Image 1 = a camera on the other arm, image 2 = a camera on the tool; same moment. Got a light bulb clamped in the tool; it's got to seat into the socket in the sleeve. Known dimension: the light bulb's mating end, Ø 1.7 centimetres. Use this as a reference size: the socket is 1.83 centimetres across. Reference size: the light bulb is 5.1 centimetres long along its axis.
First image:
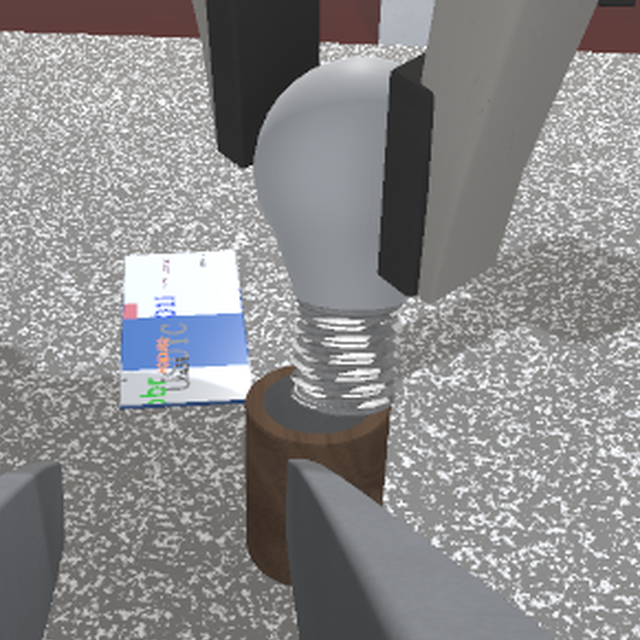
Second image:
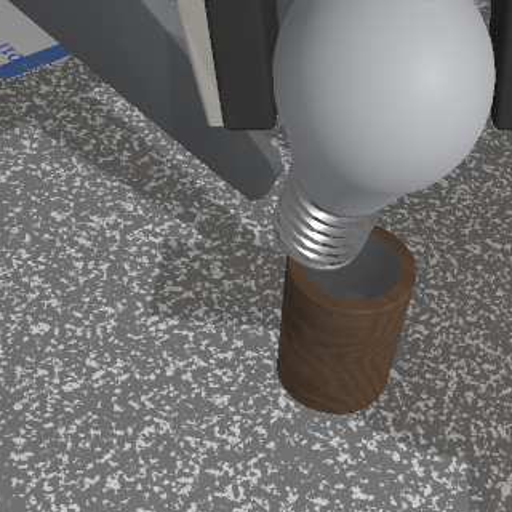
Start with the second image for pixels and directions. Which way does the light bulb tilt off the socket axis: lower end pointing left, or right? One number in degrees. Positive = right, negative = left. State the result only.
-11

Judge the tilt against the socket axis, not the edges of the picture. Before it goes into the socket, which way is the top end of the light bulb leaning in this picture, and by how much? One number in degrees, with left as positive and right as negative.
-11°

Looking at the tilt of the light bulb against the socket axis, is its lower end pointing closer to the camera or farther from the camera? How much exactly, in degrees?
farther, 10°

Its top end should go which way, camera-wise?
Away from the camera.
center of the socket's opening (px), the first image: (317, 401)
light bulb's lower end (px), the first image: (342, 398)
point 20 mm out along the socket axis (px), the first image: (321, 296)
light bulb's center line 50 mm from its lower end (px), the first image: (364, 67)
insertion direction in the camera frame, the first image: [0.03, 0.78, 0.62]
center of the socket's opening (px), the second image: (352, 262)
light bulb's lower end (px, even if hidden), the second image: (317, 232)
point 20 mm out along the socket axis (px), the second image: (369, 174)
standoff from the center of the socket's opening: 5.0 mm
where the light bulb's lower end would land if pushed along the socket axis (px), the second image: (314, 253)
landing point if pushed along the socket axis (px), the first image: (341, 423)

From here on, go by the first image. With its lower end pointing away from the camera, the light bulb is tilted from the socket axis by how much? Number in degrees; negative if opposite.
-14

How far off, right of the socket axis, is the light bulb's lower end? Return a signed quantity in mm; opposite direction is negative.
4.0

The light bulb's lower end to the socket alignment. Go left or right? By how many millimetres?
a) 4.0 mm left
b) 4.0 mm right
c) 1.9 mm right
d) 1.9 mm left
a
